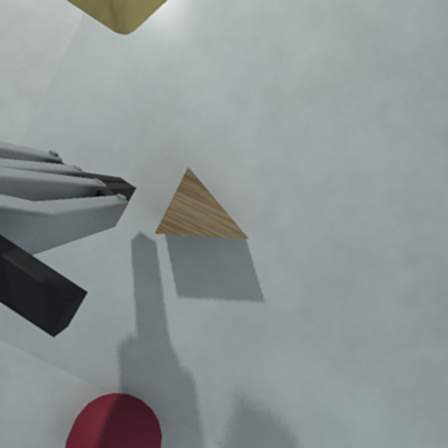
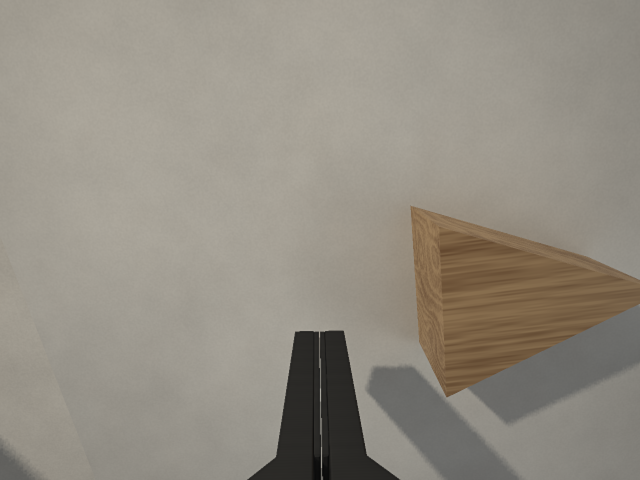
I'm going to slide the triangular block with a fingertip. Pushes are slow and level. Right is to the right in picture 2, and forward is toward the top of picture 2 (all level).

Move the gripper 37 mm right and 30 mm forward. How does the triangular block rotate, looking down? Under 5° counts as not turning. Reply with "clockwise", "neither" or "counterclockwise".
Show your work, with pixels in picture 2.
The push goes from (319, 348) to (450, 254).
In picture 2, it goes mostly right.
The center of mass is at (491, 287). Projected to the push's height, it's at (504, 298).
The push's line passes above the center of mass.
Pushing right, above the center of mass, turns it clockwise.
Answer: clockwise

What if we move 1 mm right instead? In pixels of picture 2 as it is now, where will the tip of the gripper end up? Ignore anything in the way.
(324, 348)

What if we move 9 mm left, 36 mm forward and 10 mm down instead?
(290, 225)

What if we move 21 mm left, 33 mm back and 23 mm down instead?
(264, 389)
